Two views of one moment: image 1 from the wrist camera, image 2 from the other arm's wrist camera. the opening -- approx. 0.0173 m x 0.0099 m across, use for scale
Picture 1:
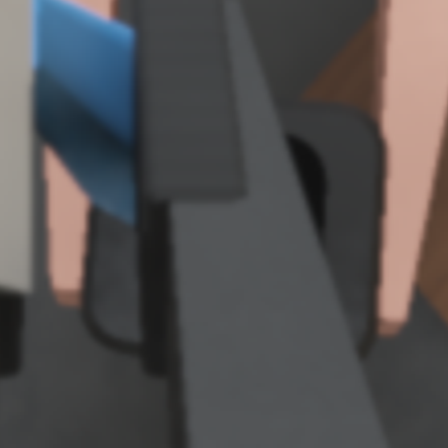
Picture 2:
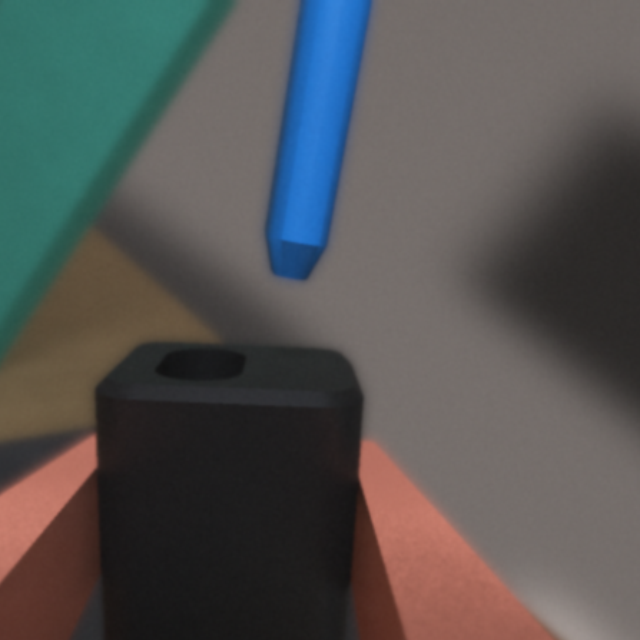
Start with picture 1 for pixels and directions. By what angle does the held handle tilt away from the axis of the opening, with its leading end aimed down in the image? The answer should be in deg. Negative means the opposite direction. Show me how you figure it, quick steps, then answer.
Leading end at (177, 171)
50 mm back along its center line: (78, 85)
If it were straight, that would be at (171, 95)
The difference has a component of 12.0 px up in the image
At about 14.64 px/mm, that's 12.0 / 14.64 = 0.8 mm
Its back end leans asin(0.8 / 50) = 1° that way, so its leading end points down in the image
=> 1
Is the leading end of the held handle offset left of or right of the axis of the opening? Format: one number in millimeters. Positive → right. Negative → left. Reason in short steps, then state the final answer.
Leading end at (177, 171), opening at (274, 219)
Gap along the axis ≈ 10.9 mm
Pushed straight in, it lands at (178, 182)
Its miss has a component of 94.8 px left
Scale that way ≈ 10.18 px/mm
Offset = 94.8 / 10.18 = 9.3 mm
=> -9.3
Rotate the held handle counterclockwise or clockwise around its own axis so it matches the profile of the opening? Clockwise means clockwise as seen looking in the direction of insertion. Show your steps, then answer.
Across its leading end, its midline runs from (177, 126) to (178, 215)
Matched to the opening, that would run from (181, 127) to (174, 215)
So it's rolled about 5° counterclockwise
=> Clockwise
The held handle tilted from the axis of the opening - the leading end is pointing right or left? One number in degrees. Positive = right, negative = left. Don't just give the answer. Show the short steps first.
Leading end at (177, 171)
50 mm back along its center line: (78, 85)
If it were straight, that would be at (171, 95)
The difference has a component of 93.2 px left
At about 14.73 px/mm, that's 93.2 / 14.73 = 6.3 mm
Its back end leans asin(6.3 / 50) = 7° that way, so its leading end points right
=> 7
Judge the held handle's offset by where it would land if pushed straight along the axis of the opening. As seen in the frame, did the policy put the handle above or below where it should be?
Above
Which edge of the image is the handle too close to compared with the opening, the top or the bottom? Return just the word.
top
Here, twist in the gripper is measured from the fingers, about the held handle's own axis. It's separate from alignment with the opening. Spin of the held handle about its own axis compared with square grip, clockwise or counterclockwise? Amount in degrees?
0°
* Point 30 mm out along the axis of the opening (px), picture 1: (289, 191)
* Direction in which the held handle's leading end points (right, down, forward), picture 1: [0.18, 0.24, 0.95]
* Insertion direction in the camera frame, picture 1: [0.06, 0.23, 0.97]
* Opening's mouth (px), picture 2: (202, 363)
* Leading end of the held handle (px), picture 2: (288, 275)
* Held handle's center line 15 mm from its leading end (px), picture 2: (312, 130)
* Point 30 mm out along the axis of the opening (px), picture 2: (204, 84)
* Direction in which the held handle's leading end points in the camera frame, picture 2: [-0.17, 0.94, 0.30]
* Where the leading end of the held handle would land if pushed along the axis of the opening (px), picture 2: (284, 372)
